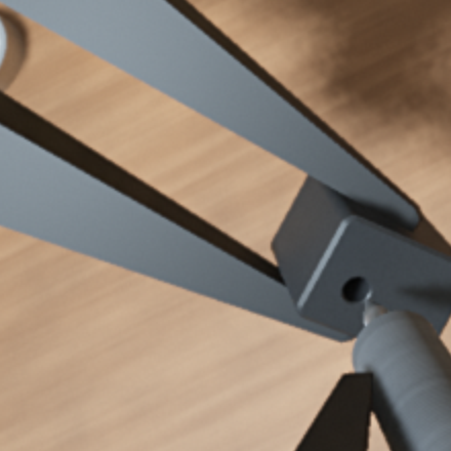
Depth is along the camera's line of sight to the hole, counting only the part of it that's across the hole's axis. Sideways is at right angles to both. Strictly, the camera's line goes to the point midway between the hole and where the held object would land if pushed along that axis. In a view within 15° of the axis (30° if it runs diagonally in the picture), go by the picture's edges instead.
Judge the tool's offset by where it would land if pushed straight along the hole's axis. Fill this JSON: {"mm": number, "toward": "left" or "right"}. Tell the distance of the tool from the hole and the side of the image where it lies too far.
{"mm": 0.7, "toward": "right"}
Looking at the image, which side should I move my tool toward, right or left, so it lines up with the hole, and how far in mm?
Left, 0.7 mm
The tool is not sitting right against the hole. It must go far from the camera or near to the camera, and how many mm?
Far from the camera, by 1.0 mm.
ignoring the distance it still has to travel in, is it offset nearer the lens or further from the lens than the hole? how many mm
nearer the lens, 1.0 mm
